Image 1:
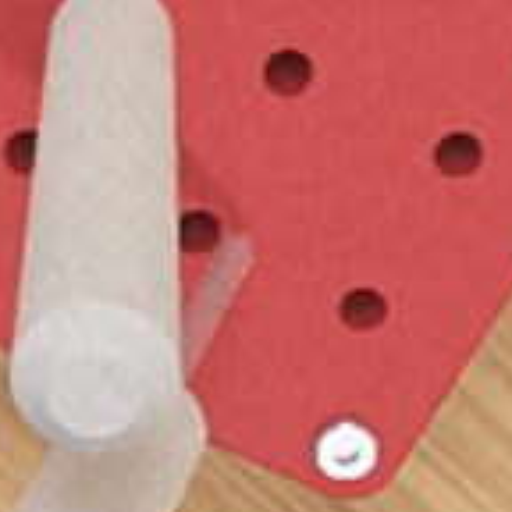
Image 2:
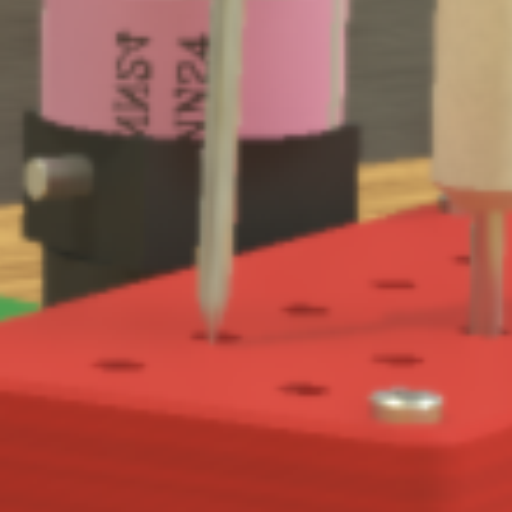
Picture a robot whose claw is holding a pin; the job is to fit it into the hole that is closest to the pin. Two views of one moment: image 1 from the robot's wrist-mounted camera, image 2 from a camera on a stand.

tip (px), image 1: (246, 235)
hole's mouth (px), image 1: (197, 232)
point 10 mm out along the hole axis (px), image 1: (199, 285)
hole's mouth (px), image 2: (214, 337)
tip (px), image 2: (211, 343)
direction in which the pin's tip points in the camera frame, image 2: [-0.07, 0.99, -0.12]
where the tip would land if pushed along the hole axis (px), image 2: (211, 346)
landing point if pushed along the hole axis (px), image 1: (246, 234)

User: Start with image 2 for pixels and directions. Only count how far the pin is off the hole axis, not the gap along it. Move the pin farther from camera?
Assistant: Yes

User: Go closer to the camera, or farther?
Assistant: Farther.

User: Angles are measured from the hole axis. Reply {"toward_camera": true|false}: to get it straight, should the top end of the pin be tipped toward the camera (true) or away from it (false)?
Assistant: {"toward_camera": true}

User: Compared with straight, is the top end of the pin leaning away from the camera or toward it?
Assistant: Away
